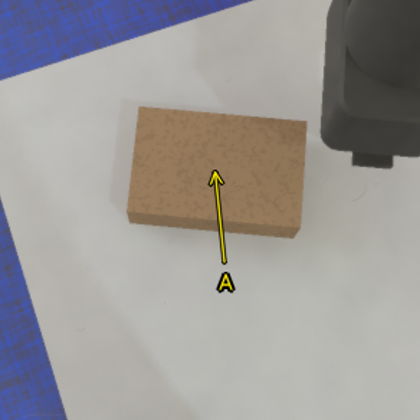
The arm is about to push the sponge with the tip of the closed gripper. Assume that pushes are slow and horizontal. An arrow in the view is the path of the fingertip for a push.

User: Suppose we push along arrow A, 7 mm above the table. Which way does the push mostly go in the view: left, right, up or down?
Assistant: up

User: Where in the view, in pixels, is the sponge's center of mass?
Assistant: [216, 173]

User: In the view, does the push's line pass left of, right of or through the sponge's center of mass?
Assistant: Through it

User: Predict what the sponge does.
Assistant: It slides along with almost no turn.
